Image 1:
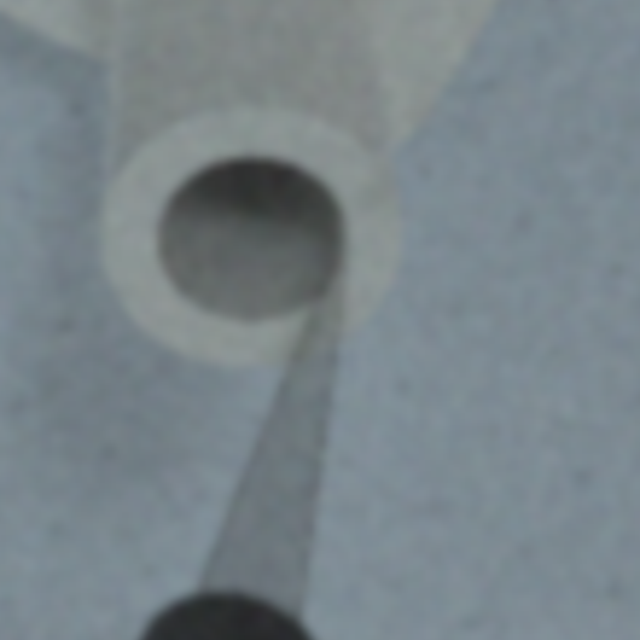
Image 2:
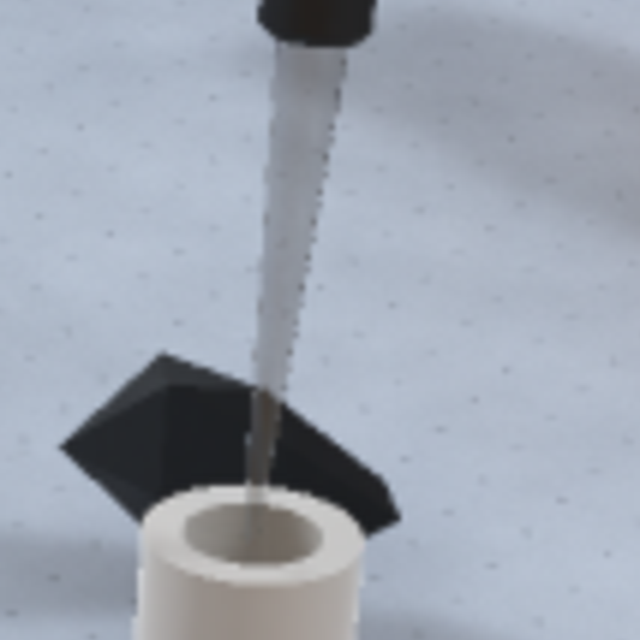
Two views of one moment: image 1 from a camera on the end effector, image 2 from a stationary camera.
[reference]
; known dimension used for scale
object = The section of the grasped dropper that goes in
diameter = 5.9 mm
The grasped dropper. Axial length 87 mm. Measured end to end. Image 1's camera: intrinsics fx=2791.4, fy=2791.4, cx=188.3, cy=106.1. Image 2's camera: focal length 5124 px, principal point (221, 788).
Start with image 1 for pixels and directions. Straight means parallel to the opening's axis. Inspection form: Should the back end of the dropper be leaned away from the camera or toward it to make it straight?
The back end should be leaned 4.5° away from the camera.

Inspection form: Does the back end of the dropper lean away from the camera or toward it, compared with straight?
The back end leans 4.5° toward the camera.

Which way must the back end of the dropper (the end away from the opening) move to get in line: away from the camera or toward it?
Away from the camera

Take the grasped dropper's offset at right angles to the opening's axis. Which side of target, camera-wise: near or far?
Far.

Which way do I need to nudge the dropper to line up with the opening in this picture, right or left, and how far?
Left, 5.3 mm

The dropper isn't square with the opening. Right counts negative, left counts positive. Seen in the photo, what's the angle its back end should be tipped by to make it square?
-9.1°
